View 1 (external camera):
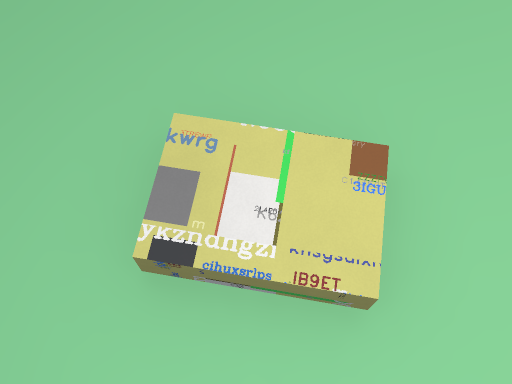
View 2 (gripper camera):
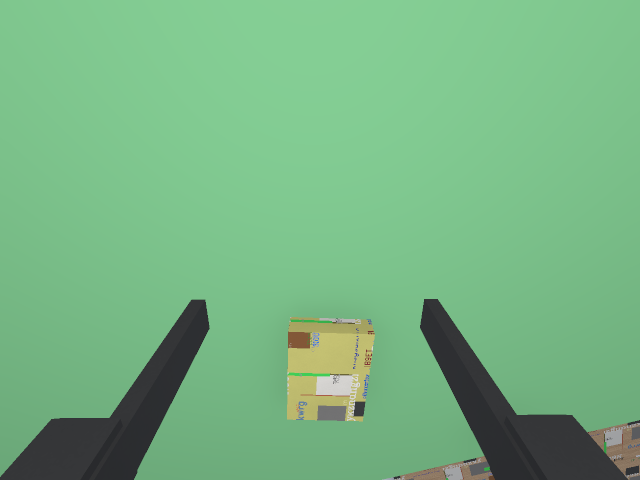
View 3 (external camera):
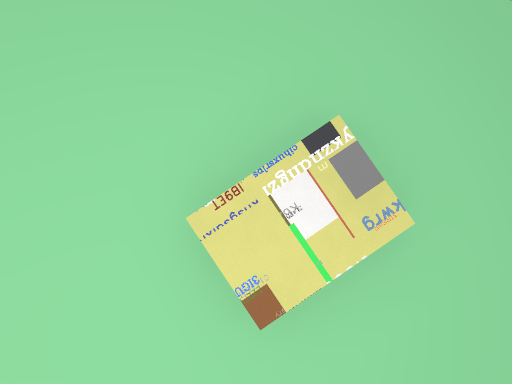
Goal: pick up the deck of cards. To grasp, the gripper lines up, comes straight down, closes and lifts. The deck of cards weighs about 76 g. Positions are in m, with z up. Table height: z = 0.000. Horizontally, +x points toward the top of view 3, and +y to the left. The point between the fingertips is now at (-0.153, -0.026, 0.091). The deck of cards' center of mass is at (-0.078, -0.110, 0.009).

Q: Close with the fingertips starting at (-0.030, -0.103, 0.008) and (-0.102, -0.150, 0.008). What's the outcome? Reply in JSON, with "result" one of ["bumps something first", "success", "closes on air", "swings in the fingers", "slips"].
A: {"result": "success"}
